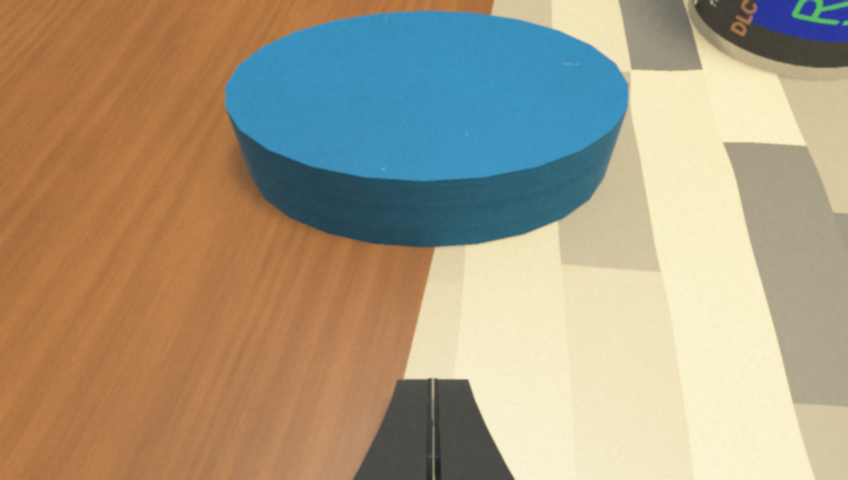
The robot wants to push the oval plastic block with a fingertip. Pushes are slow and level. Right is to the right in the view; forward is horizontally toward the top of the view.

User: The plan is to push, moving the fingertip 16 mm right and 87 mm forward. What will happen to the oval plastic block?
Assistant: It slides, and turns counterclockwise by about 20° (seen from above).

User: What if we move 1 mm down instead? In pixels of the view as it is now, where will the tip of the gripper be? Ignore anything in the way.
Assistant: (432, 392)

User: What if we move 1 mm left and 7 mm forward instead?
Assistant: (427, 363)
